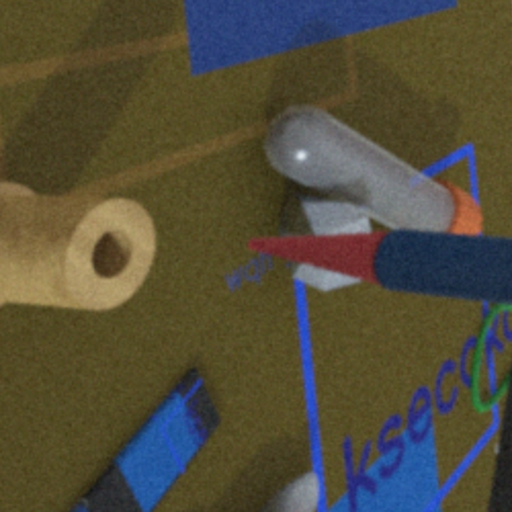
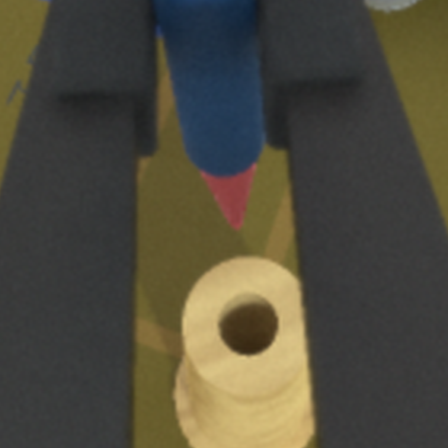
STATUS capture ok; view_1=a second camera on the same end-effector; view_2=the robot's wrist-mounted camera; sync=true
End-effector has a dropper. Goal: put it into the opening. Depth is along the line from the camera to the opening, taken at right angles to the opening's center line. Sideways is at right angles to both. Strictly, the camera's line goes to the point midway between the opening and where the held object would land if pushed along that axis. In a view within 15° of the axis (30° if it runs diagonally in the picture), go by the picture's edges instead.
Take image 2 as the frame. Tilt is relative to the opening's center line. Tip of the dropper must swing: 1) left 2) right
1
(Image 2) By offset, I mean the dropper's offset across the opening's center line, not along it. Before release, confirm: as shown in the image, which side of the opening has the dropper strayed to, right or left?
Left
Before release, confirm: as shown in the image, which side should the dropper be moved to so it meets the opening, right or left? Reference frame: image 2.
Right
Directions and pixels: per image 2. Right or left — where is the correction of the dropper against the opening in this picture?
Right
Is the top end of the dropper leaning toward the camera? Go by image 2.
Yes
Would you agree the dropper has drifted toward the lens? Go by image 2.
No
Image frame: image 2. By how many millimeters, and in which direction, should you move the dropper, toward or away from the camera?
2.3 mm toward the camera
